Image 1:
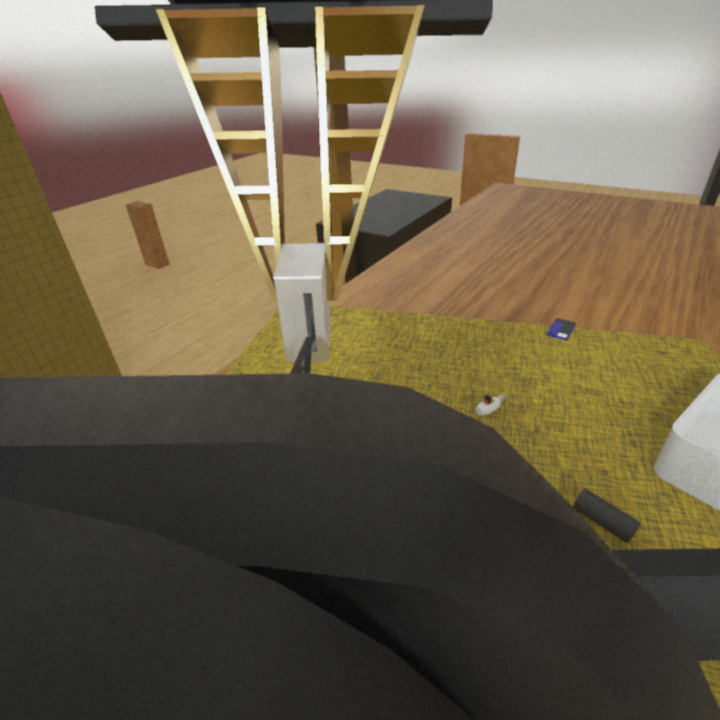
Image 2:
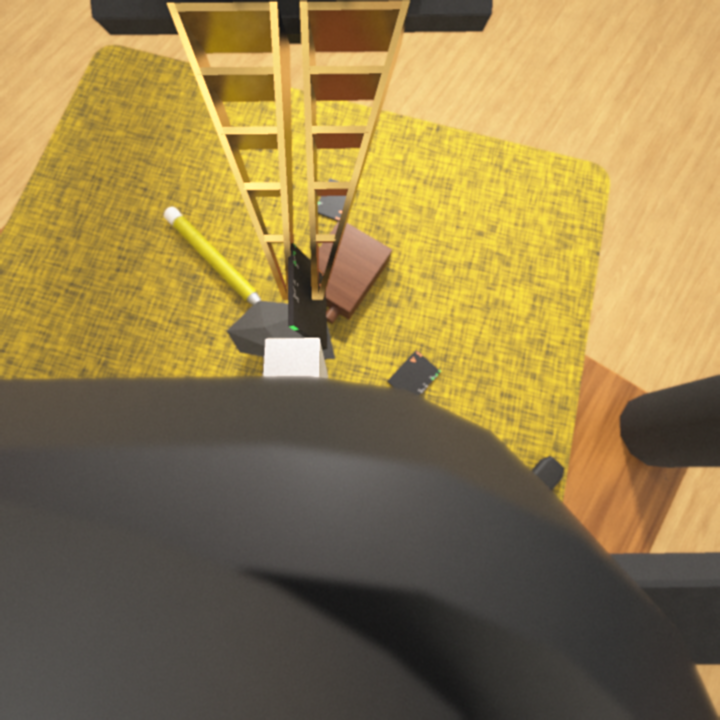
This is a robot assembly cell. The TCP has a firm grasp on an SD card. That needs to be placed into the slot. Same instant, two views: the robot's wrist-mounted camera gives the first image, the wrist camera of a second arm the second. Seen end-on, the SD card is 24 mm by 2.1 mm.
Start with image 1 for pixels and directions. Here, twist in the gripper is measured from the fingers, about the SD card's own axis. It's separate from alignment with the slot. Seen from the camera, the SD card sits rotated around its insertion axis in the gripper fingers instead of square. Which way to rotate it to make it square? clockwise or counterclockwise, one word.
counterclockwise
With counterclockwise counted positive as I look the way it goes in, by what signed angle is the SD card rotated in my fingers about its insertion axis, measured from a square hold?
-24°
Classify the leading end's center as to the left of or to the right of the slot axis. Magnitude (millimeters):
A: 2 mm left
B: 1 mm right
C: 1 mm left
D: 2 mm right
A
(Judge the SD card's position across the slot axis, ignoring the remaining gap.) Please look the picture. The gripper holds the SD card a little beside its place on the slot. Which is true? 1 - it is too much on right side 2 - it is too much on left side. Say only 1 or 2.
2
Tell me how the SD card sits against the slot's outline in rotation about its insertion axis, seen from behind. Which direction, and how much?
Clockwise, 24 degrees
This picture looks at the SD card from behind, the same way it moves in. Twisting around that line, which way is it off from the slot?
Clockwise.
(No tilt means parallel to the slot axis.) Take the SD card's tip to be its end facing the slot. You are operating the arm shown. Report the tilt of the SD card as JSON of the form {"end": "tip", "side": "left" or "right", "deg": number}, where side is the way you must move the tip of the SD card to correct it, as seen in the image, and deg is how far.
{"end": "tip", "side": "right", "deg": 3}
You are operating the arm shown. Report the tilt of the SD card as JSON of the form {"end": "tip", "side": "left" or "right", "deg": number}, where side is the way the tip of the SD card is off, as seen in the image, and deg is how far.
{"end": "tip", "side": "left", "deg": 3}
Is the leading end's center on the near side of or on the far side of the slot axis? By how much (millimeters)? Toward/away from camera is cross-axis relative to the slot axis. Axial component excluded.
far side, 9 mm
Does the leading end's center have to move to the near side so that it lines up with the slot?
yes
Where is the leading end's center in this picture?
(297, 362)
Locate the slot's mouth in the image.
(310, 324)
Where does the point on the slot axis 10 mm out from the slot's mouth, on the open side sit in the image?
(308, 341)
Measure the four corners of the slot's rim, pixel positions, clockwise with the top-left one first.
(302, 293), (311, 292), (317, 352), (309, 352)
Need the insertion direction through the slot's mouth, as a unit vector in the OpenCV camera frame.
[-0.01, -0.64, 0.77]
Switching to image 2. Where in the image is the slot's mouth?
(292, 358)
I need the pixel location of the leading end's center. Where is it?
(309, 338)
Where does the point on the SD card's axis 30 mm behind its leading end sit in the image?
(308, 264)
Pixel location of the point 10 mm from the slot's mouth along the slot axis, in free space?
(293, 330)
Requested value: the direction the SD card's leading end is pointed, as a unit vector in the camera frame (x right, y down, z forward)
[0.05, 0.93, -0.35]
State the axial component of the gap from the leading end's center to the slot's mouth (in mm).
10 mm
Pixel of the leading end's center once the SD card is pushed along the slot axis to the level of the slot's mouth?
(308, 366)
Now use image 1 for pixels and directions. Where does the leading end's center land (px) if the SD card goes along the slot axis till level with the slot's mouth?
(300, 343)
